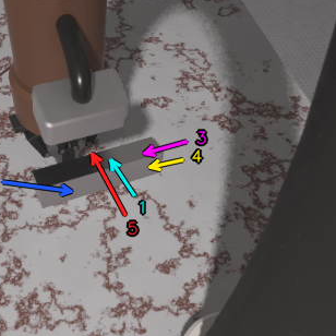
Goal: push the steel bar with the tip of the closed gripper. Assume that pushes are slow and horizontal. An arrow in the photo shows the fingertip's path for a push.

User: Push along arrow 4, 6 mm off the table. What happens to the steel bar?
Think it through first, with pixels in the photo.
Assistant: The push goes from (182, 160) to (150, 167).
In the photo, it goes mostly left.
The center of mass is at (97, 172). Projected to the push's height, it's at (97, 178).
The push's line passes through the center of mass.
Pushing left, through the center of mass, slides it with almost no turn.
Answer: It slides along with almost no turn.
